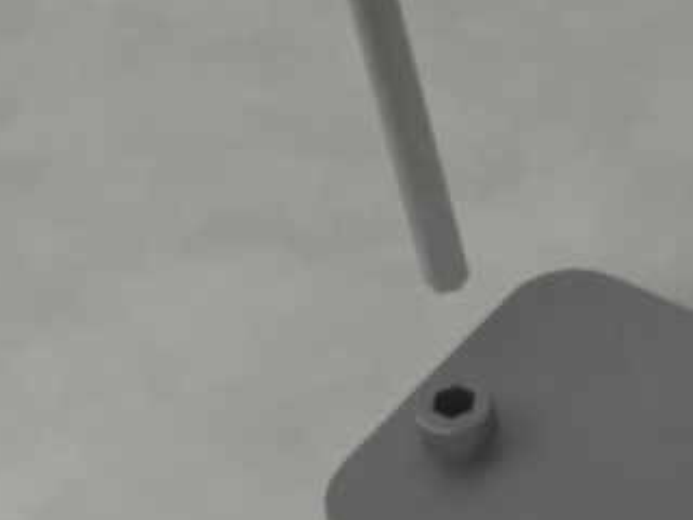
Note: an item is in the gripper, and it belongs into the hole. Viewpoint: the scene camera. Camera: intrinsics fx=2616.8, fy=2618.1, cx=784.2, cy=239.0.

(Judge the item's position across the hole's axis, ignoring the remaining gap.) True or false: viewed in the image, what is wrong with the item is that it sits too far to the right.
True

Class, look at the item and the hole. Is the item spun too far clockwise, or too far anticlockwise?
clockwise

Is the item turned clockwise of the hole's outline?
Yes.

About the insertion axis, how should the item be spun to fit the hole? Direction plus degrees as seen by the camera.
CCW 18°

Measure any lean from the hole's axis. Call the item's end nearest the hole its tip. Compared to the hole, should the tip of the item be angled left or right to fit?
Left.

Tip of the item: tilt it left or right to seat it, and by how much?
Left by 3°

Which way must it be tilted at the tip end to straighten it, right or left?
left

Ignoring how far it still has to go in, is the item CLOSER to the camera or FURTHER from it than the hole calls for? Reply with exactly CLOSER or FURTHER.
CLOSER

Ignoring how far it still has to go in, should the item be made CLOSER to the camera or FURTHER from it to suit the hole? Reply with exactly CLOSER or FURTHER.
FURTHER

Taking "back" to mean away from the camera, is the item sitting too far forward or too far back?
too far forward

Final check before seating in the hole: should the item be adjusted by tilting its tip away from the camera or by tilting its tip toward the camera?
It should be adjusted by tilting its tip 3° away from the camera.

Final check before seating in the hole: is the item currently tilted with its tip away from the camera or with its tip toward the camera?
It is tilted with its tip 3° toward the camera.

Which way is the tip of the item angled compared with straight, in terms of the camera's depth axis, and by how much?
Toward the camera, 3°
